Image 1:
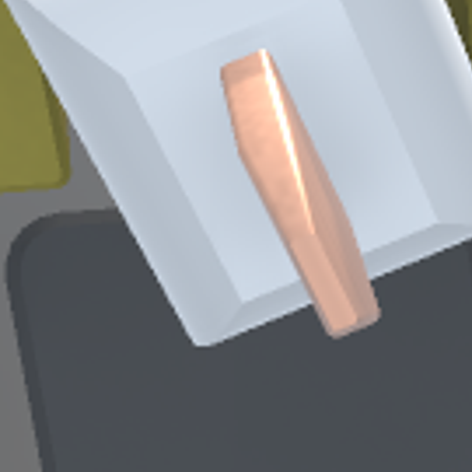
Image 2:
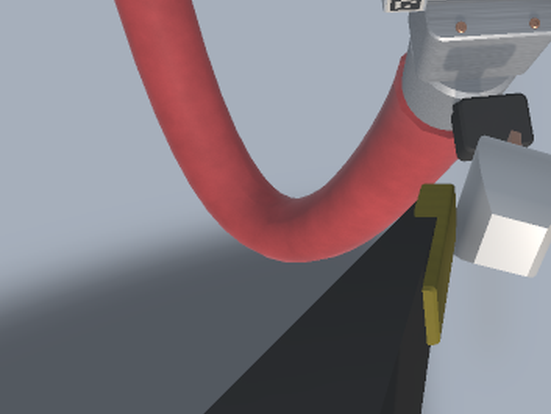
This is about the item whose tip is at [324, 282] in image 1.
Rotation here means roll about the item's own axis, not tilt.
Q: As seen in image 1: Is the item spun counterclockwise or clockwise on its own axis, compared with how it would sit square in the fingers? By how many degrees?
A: 18° counterclockwise
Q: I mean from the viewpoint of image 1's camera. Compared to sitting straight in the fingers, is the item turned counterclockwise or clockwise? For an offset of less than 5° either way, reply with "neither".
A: counterclockwise
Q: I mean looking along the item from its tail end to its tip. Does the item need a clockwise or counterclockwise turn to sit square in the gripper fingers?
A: counterclockwise
